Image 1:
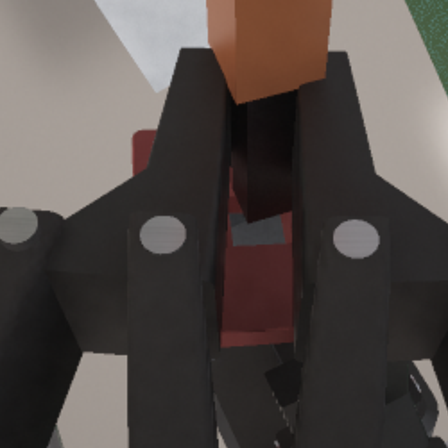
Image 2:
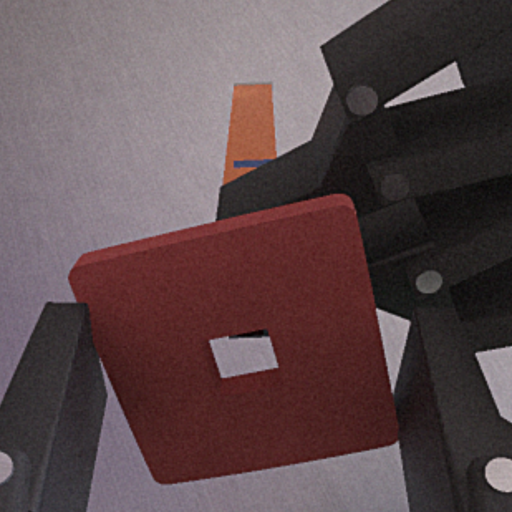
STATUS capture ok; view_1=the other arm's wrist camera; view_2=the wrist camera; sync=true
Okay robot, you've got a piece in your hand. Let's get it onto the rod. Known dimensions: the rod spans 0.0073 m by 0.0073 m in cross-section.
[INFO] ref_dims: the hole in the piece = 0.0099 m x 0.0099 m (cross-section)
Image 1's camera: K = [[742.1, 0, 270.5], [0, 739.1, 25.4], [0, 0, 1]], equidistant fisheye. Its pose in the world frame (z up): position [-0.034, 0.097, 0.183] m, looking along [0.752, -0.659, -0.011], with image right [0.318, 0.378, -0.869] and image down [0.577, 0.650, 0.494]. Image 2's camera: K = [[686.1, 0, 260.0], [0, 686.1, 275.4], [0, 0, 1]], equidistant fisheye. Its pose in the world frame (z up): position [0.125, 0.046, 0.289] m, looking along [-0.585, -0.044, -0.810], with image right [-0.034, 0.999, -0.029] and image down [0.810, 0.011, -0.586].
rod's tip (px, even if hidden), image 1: (261, 205)
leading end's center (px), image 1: (259, 219)
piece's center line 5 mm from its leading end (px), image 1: (255, 235)
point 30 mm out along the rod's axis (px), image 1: (259, 293)
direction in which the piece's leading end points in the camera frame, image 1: [0.14, -0.75, -0.64]
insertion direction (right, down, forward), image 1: [0.02, -0.75, -0.66]
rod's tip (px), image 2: (249, 325)
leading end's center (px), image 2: (244, 345)
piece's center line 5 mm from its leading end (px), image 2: (242, 363)
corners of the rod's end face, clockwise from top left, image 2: (235, 314), (262, 313), (263, 335), (237, 336)
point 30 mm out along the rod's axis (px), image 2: (247, 467)
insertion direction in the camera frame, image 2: [0.00, -0.52, 0.85]
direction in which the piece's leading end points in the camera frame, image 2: [0.03, -0.43, 0.90]
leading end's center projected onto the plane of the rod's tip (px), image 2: (244, 325)
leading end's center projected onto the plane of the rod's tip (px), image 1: (259, 201)
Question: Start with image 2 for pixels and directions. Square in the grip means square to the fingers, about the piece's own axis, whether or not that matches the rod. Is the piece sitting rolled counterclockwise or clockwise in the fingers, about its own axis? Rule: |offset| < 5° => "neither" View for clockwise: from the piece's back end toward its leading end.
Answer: counterclockwise
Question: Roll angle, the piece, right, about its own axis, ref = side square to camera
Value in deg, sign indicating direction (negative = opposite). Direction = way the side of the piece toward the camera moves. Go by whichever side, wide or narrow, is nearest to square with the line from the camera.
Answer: -20
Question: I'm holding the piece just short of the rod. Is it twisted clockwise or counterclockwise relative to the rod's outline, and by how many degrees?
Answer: Counterclockwise, 12 degrees.
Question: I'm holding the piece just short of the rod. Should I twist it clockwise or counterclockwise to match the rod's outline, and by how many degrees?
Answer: Clockwise, 12 degrees.
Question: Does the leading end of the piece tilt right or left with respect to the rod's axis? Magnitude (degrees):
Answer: right, 2°
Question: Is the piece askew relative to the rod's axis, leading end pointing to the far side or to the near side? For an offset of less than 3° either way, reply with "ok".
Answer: far side
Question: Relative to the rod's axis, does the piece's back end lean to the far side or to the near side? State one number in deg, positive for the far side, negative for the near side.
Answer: -6
